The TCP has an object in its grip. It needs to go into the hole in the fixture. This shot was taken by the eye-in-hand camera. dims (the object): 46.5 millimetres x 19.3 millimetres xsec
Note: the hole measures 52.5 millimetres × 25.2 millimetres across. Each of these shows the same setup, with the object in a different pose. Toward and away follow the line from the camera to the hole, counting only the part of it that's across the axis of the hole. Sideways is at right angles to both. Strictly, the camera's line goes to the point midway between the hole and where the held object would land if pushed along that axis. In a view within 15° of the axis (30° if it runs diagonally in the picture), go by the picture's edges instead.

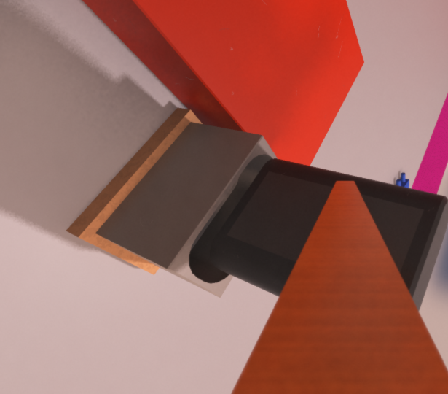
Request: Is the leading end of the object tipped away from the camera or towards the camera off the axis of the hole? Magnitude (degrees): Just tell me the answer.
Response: 0°
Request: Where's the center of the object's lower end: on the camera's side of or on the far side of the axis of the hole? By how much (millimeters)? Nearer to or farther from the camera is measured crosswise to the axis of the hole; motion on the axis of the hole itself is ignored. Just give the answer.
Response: 0.6 mm to the far side
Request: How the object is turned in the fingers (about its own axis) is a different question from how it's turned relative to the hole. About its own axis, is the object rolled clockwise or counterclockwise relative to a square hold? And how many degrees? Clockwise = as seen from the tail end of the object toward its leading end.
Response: 32° counterclockwise
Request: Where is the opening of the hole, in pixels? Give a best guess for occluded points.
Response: (242, 216)
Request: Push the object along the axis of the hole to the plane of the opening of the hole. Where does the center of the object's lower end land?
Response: (245, 210)
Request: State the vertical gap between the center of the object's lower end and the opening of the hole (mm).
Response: 3.0

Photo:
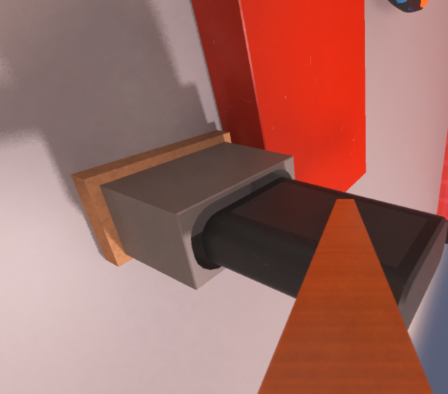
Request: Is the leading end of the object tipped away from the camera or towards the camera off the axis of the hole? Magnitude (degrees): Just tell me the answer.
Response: 0°
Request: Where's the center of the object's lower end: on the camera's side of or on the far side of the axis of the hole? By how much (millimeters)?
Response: 0.0 mm
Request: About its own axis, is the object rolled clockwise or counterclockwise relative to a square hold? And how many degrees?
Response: 0°
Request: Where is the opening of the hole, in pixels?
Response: (251, 215)
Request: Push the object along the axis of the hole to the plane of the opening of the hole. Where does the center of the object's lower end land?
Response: (251, 215)
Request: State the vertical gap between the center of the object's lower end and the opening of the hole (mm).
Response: 0.2

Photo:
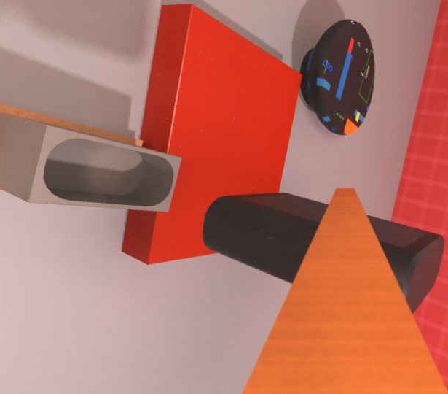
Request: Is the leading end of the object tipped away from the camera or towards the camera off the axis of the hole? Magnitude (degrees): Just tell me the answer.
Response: 0°
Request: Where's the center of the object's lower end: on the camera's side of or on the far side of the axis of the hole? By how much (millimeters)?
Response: 10.9 mm to the far side
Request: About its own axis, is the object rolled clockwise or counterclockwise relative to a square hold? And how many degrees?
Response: 21° clockwise
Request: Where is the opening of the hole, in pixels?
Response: (119, 176)
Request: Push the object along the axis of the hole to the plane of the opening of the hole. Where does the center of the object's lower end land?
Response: (142, 181)
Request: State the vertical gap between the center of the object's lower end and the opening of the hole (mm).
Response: 68.7

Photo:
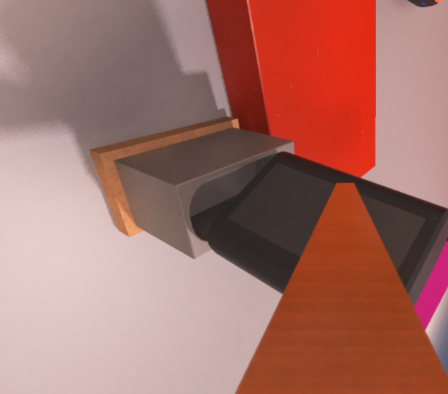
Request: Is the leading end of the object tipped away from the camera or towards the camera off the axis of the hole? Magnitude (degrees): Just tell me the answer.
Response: 3° towards
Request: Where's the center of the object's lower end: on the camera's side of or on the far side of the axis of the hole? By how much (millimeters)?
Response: 4.2 mm to the camera's side
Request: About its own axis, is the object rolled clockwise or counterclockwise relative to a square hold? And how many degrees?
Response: 26° counterclockwise
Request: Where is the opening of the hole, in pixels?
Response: (249, 194)
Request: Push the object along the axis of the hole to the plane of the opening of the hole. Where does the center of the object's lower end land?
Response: (240, 195)
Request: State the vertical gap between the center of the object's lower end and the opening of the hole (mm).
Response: 7.8

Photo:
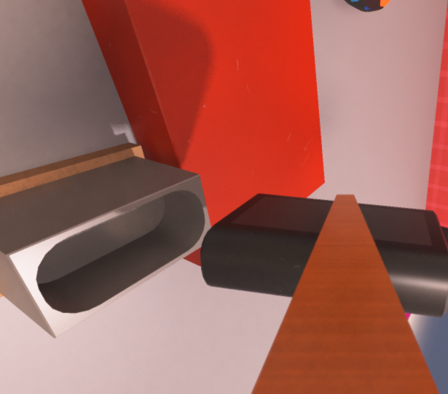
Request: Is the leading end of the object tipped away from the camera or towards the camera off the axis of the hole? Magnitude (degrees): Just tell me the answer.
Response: 15° towards
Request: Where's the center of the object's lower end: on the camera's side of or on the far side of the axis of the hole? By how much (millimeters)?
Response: 12.3 mm to the far side
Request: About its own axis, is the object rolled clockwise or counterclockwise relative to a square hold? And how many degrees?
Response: 10° clockwise
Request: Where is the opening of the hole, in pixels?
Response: (138, 245)
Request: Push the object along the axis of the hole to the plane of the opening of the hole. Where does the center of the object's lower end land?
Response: (189, 215)
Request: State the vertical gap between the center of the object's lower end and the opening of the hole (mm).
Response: 24.3
